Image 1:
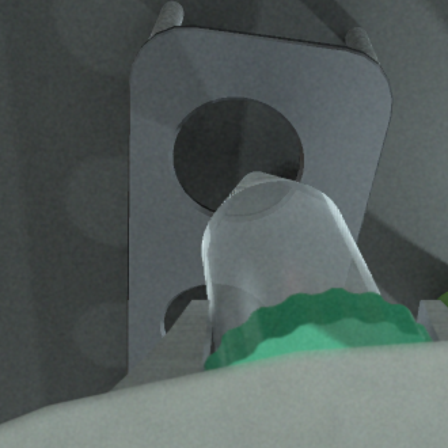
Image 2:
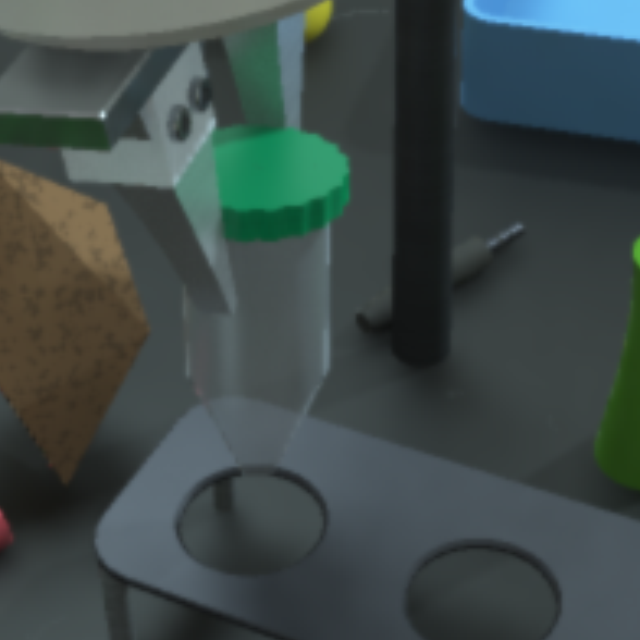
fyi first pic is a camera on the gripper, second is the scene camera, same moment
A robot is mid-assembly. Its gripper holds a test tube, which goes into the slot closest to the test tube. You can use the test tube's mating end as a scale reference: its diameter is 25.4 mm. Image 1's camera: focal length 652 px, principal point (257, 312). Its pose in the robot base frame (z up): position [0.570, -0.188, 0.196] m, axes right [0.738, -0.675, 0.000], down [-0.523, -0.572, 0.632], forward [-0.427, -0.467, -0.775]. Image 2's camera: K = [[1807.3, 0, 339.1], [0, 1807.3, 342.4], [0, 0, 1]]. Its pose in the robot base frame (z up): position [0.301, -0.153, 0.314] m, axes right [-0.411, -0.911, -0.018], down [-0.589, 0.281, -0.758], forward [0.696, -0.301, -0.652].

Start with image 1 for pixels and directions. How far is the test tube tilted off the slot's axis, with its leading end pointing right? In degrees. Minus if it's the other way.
-8
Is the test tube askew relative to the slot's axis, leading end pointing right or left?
Left
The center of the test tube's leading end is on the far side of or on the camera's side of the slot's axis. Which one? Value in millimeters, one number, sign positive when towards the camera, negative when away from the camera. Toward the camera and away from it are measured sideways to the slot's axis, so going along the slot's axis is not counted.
-0.1
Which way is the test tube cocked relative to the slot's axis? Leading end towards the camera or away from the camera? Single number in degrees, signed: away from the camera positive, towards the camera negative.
1
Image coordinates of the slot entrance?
(236, 163)
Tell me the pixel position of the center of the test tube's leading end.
(255, 186)
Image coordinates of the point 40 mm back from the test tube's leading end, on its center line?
(293, 307)
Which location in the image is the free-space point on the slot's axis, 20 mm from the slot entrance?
(233, 212)
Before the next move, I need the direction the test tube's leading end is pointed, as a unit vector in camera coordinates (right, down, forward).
[-0.15, -0.61, 0.78]
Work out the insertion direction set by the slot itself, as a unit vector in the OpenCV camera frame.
[0.00, -0.63, 0.77]
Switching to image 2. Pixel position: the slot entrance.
(251, 518)
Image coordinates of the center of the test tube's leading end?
(258, 468)
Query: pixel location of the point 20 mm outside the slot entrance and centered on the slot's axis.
(245, 441)
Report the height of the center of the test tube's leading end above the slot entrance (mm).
9.3 mm
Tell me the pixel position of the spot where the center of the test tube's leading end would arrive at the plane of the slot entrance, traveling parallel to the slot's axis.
(260, 503)
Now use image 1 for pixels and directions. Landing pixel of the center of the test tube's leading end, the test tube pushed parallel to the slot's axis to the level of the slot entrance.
(255, 164)
